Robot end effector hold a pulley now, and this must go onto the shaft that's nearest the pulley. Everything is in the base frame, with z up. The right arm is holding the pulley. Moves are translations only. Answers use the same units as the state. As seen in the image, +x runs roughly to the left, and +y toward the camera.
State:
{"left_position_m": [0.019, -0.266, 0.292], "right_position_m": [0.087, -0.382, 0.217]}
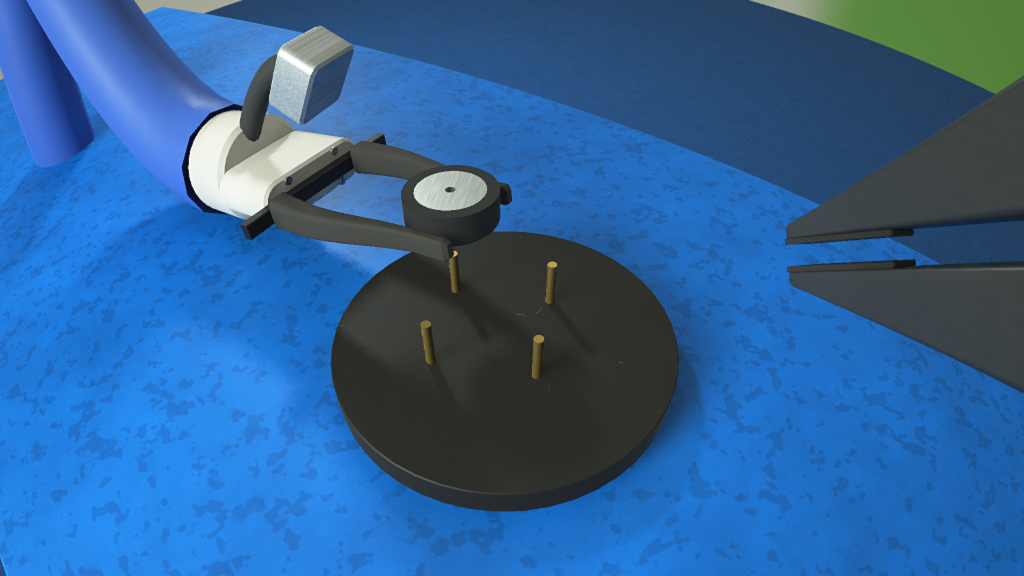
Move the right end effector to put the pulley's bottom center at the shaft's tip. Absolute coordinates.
[0.088, -0.381, 0.198]

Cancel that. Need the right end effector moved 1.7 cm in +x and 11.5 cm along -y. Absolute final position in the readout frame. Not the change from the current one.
[0.104, -0.497, 0.217]
